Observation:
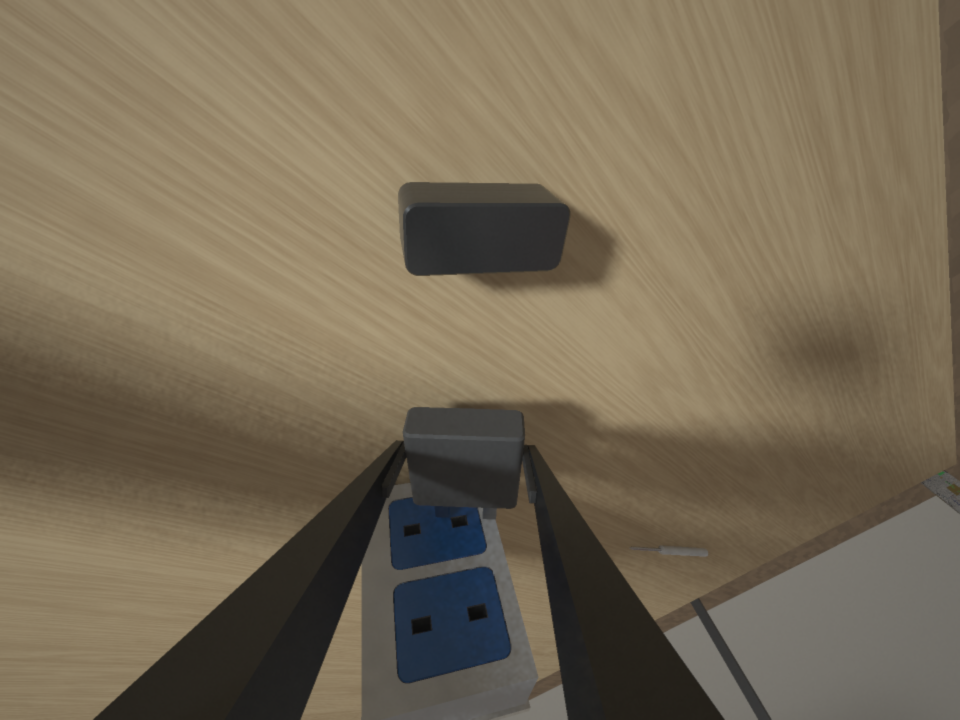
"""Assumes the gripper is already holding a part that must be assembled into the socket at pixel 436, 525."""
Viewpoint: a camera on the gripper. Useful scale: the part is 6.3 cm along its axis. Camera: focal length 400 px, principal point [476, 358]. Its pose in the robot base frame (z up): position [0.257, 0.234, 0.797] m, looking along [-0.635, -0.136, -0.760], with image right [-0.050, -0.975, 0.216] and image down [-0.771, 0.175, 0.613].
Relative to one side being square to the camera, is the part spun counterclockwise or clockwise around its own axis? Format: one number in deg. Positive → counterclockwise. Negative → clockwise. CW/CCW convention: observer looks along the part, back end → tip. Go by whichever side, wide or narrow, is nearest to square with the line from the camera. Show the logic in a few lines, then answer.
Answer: Across its tip, its midline runs from [436, 513] to [496, 516]
Square to the camera, that would run from [435, 515] to [495, 514]
So it's rolled about 4° clockwise
Answer: -4

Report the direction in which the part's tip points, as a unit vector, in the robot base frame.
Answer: [-1.00, 0.06, 0.02]

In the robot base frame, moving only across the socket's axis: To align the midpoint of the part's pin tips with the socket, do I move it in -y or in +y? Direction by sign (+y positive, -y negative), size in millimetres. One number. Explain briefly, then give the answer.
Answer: Move right ≈ -13.9 mm, along [-0.10, -0.98, 0.18]
Move away from the camera ≈ -4.2 mm, along [-0.02, -0.18, -0.98]
y: -13.9 × -0.98 + -4.2 × -0.18 = 14.4 mm
Answer: 14.4

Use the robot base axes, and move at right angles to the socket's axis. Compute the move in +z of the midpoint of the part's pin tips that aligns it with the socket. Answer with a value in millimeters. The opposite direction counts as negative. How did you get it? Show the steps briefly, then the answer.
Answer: Move right ≈ -13.9 mm, along [-0.10, -0.98, 0.18]
Move away from the camera ≈ -4.2 mm, along [-0.02, -0.18, -0.98]
z: -13.9 × 0.18 + -4.2 × -0.98 = 1.6 mm
Answer: 1.6

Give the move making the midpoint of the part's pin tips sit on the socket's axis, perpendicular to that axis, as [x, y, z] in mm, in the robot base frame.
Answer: [1.5, 14.3, 1.5]

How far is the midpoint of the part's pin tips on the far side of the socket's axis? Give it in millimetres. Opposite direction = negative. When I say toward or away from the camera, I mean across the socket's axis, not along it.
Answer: 4.2

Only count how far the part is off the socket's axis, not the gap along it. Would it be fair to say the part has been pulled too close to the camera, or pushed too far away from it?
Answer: pushed

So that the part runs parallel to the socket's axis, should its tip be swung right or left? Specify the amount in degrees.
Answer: left, 2 deg

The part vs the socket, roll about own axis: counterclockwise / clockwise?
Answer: clockwise

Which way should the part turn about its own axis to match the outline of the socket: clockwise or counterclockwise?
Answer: counterclockwise
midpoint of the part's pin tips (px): [465, 515]
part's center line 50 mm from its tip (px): [464, 444]
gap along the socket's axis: 1.7 mm
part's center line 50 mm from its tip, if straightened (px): [470, 446]
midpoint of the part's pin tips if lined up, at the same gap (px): [435, 523]
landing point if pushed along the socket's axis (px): [465, 517]
